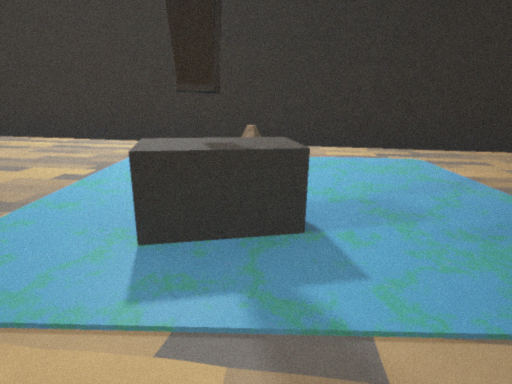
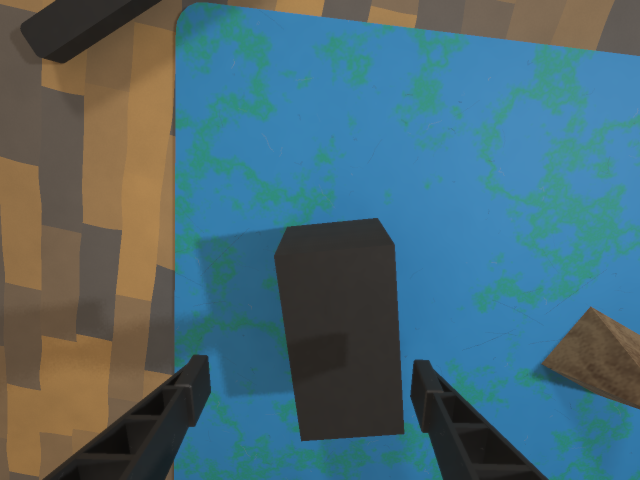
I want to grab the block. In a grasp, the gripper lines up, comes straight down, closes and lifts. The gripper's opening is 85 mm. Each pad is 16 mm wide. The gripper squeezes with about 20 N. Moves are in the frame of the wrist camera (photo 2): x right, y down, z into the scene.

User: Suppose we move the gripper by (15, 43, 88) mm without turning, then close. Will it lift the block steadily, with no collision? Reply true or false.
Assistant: true

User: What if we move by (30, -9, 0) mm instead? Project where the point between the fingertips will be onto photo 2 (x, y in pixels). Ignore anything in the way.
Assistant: (382, 355)

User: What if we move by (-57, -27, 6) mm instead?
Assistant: (179, 310)

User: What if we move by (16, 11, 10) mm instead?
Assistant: (346, 392)

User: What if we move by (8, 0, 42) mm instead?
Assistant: (327, 346)

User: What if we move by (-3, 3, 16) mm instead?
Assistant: (304, 368)

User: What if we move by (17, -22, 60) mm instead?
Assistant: (342, 299)

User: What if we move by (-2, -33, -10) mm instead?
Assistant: (305, 302)

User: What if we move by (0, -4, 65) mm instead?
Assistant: (313, 327)
